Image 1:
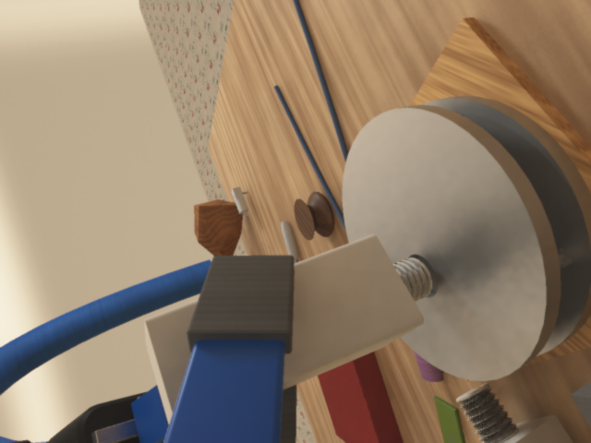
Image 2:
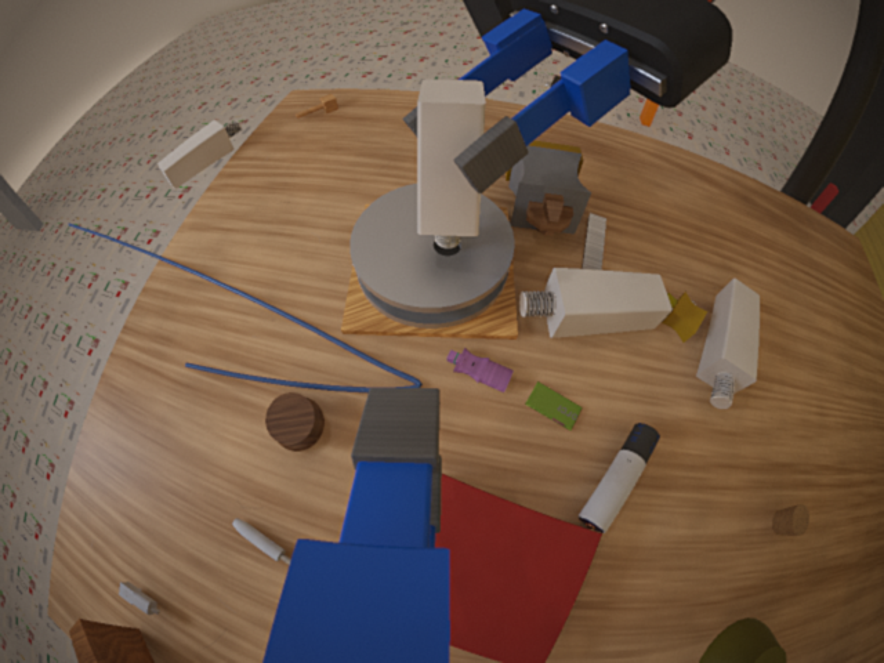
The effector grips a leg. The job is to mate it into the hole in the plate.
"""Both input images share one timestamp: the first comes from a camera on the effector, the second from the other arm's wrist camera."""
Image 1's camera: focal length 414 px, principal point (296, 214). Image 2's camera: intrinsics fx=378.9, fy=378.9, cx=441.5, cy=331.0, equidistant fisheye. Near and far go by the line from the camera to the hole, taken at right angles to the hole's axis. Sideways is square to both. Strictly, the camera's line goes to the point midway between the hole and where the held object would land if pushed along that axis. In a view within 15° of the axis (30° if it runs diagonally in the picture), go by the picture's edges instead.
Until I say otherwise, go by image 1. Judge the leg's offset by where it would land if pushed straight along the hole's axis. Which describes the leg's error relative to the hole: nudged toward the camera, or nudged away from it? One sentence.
It's nudged toward the camera.
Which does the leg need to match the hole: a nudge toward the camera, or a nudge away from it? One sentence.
It needs a nudge away from the camera.
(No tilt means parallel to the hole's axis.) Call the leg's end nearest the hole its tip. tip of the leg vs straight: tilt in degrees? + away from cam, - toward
+5°
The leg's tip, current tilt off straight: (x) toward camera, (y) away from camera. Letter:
y
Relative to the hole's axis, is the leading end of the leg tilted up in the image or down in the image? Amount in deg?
1 deg down
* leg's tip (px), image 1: (417, 277)
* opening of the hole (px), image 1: (421, 275)
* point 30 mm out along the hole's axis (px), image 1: (356, 303)
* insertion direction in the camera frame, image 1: [0.89, -0.27, 0.37]
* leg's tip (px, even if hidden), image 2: (447, 239)
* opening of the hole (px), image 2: (447, 245)
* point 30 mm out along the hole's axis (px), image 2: (448, 210)
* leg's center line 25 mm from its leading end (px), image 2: (448, 208)
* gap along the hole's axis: 3.0 mm
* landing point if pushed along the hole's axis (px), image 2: (447, 242)
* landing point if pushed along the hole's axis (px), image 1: (423, 274)
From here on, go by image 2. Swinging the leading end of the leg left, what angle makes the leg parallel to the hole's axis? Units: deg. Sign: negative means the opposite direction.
0
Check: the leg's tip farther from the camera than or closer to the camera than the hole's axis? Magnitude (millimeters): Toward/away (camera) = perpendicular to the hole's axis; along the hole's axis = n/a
1.9 mm farther
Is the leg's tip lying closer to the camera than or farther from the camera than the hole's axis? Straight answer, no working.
farther
